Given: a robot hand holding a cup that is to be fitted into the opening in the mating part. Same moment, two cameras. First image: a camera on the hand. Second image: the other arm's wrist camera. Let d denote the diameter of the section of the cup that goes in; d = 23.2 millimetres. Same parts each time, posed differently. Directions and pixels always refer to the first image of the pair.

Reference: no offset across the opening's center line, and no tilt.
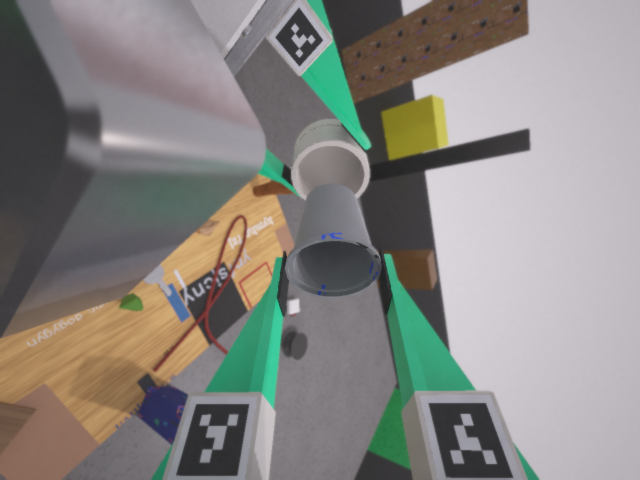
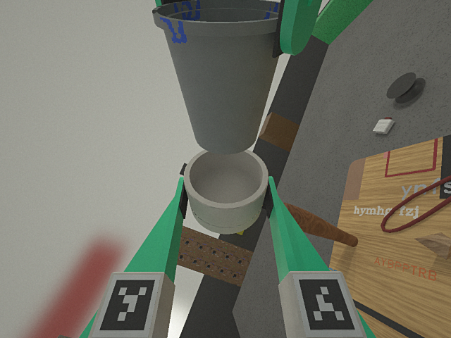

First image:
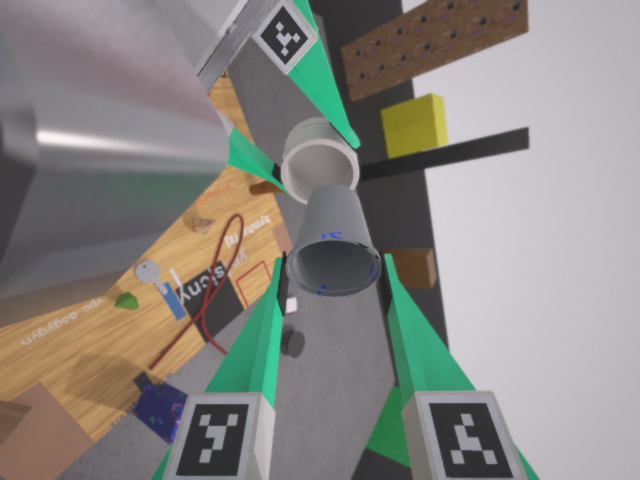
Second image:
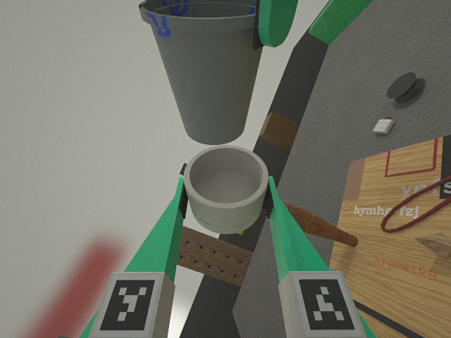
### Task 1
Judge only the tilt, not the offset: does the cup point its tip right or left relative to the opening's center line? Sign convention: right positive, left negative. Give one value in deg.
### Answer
2
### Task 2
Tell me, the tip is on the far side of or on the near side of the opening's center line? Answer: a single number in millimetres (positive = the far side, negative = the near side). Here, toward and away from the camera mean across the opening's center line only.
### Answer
0.7
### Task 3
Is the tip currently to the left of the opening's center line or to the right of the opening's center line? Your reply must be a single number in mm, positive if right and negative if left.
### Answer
6.3
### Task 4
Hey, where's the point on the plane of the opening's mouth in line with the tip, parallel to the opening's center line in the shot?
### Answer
(332, 177)
